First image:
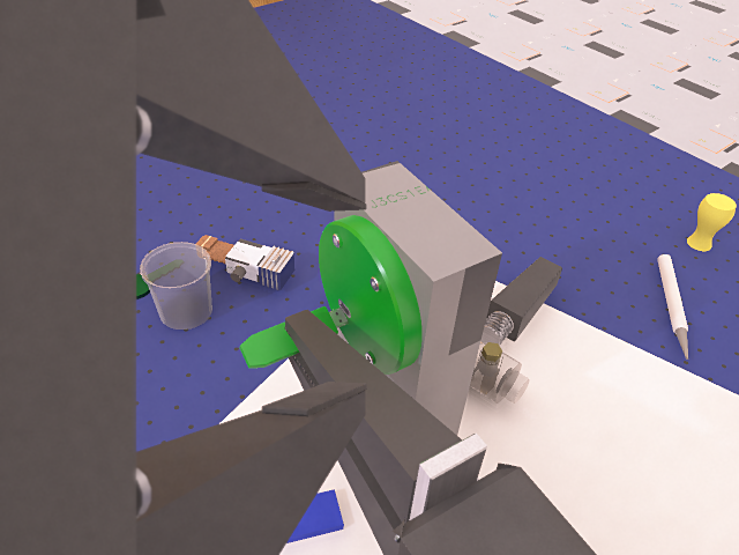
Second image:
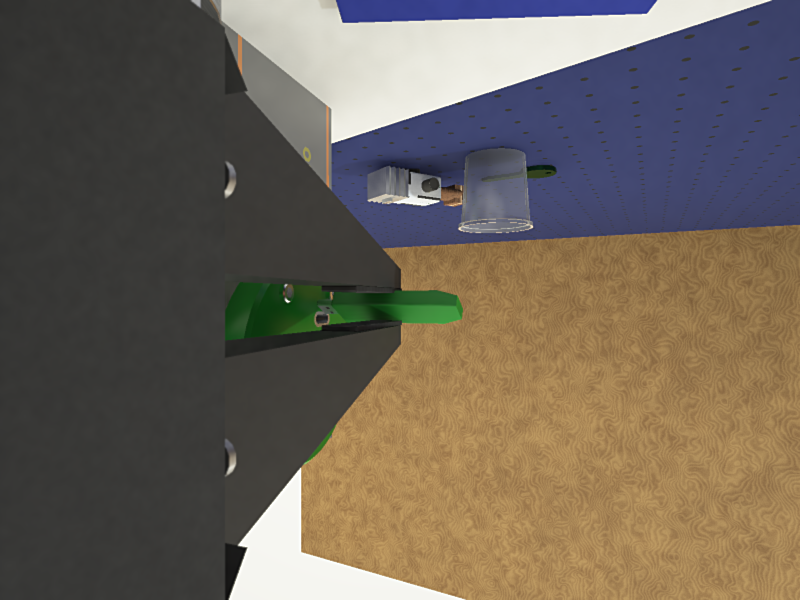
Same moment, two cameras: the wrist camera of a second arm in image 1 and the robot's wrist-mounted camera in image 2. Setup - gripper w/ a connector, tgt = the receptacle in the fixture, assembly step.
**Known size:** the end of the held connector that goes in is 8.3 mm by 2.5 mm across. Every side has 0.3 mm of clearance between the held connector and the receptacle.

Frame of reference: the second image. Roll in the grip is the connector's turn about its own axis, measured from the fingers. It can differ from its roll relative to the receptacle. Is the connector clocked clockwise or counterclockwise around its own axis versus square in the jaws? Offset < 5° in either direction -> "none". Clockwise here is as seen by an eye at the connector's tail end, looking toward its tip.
clockwise
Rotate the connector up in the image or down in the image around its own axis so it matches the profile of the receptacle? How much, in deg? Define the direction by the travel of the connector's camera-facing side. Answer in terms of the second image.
down, 27°
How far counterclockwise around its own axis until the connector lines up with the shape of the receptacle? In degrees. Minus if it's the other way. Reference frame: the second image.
27
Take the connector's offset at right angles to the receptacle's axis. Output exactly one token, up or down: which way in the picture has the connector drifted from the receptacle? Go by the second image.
up
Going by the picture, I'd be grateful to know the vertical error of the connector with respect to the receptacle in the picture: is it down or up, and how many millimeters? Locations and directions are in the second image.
Up, 4 mm
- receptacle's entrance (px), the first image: (344, 308)
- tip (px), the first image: (344, 315)
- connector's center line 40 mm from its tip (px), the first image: (263, 349)
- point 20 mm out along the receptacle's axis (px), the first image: (304, 324)
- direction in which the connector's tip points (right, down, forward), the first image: [0.85, -0.34, 0.40]
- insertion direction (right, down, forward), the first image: [0.85, -0.34, 0.40]
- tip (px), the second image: (321, 306)
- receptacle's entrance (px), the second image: (322, 318)
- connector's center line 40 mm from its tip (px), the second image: (433, 307)
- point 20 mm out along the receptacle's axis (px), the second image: (375, 319)
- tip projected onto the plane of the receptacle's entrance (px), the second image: (321, 306)
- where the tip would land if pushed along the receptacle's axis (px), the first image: (344, 315)
